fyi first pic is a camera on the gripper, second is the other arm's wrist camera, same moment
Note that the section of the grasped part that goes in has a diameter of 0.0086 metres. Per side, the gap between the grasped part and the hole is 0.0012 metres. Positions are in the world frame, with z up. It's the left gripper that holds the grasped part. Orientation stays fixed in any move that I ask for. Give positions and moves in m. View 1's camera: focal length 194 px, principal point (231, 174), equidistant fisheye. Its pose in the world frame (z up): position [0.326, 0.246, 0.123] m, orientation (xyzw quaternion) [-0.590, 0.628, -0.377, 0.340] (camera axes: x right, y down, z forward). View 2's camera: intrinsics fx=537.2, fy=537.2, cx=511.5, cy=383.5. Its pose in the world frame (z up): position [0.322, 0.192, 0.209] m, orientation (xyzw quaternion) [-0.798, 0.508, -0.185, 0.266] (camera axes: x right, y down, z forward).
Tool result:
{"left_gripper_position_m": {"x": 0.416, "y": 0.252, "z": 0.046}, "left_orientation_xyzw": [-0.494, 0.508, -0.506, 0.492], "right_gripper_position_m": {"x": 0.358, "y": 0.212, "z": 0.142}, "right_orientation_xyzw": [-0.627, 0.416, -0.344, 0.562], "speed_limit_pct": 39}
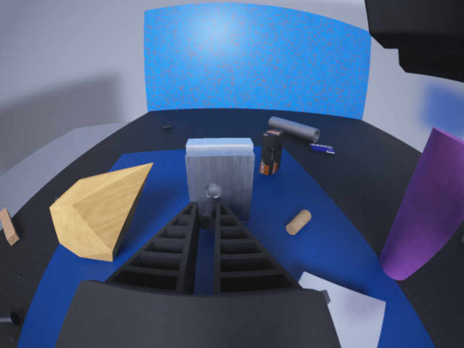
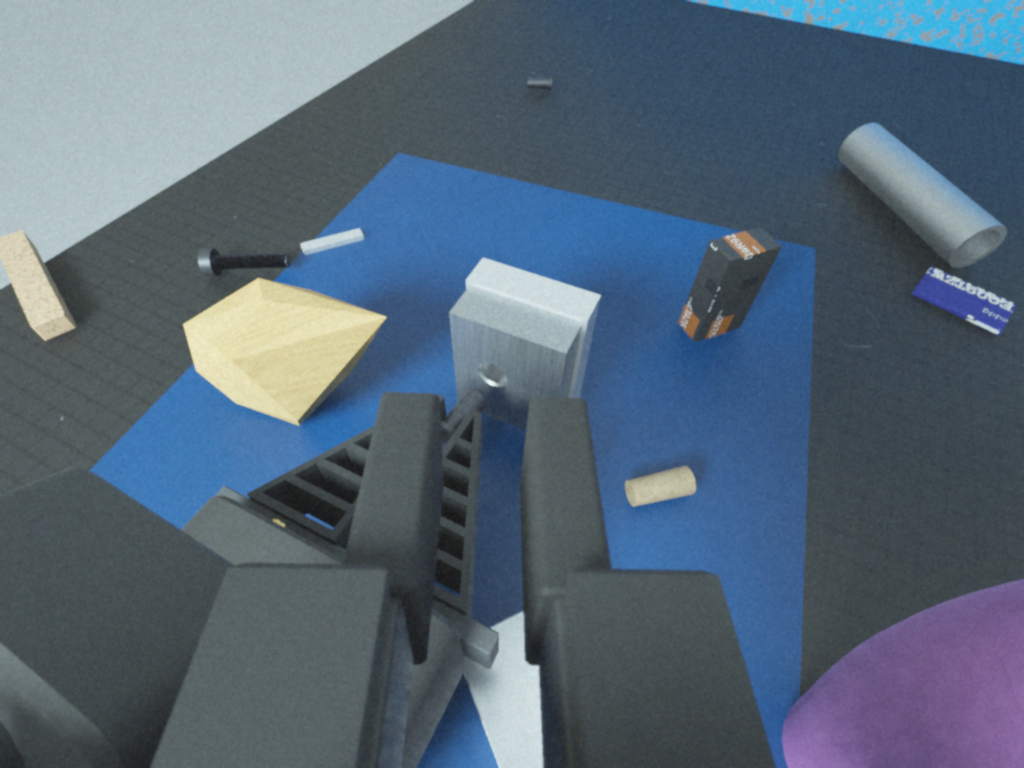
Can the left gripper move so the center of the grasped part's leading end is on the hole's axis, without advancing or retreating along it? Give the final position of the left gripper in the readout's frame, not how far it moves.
{"x": 0.416, "y": 0.252, "z": 0.046}
